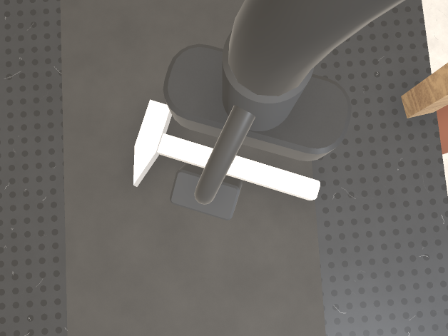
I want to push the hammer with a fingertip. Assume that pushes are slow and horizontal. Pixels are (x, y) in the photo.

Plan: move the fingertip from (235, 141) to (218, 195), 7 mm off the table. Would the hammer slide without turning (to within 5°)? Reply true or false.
false
